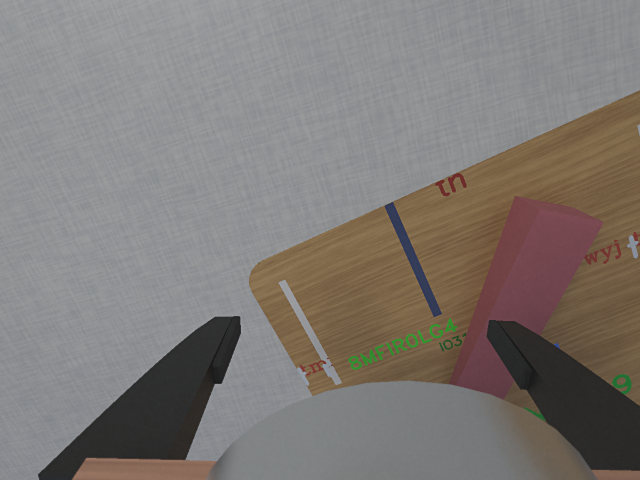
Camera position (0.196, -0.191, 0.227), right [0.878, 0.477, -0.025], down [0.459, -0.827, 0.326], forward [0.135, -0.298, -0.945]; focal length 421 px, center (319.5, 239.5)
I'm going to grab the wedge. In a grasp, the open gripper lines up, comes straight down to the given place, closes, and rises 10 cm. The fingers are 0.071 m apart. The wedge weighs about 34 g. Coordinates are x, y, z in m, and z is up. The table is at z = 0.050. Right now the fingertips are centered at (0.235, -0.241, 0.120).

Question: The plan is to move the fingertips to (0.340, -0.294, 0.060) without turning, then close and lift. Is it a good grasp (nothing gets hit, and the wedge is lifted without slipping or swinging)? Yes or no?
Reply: No

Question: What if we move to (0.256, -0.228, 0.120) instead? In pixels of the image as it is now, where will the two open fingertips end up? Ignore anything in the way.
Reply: (327, 319) and (577, 323)

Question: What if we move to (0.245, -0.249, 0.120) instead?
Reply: (262, 357) and (501, 361)

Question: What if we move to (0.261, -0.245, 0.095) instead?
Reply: (316, 328) and (517, 331)

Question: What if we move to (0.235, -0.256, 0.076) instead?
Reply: (247, 296) and (426, 299)

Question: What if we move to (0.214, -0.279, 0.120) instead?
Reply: (129, 388) and (357, 392)

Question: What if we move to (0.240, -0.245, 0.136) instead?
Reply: (240, 375) and (517, 380)
